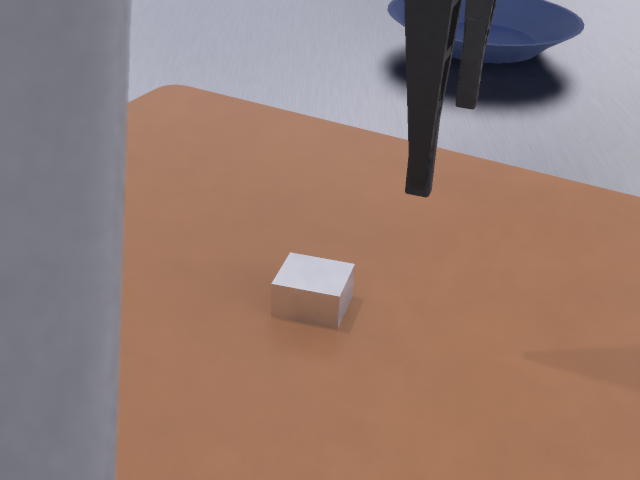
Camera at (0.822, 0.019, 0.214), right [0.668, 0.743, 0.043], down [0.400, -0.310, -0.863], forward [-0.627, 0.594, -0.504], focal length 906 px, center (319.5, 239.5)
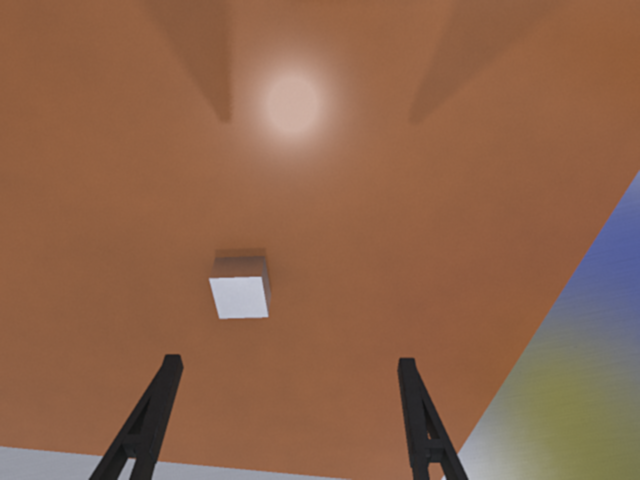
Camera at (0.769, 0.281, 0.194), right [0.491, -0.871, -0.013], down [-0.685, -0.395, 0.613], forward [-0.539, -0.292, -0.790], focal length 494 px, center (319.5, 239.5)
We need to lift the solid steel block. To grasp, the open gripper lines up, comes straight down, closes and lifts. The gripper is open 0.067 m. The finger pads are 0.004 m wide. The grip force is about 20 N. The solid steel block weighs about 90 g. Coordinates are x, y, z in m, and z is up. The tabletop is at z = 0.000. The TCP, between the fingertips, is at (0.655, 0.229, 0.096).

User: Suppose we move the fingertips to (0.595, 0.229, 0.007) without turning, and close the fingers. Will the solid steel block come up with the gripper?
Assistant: Yes.

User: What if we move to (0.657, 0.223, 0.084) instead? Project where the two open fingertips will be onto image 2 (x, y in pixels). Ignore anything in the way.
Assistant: (210, 334) and (411, 337)

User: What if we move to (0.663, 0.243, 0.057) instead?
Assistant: (177, 246) and (365, 248)
